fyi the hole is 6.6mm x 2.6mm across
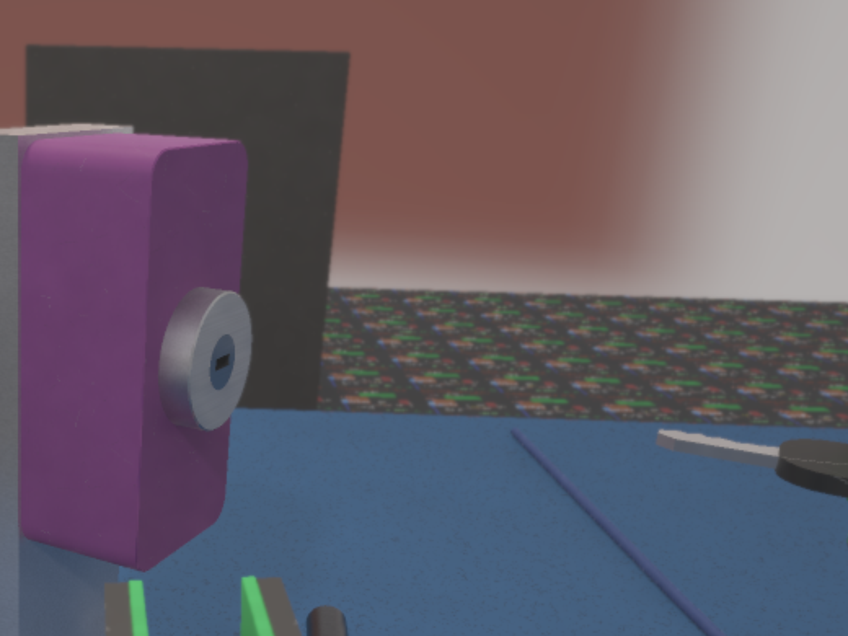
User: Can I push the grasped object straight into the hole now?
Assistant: Yes. It's lined up and straight, so push it straight in.
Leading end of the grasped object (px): (657, 437)
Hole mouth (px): (222, 362)
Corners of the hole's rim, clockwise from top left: (215, 359), (229, 353), (228, 365), (215, 371)
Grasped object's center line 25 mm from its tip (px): (823, 465)
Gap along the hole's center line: 85.0 mm
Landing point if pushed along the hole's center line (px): (222, 362)
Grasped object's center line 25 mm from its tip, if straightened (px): (823, 465)
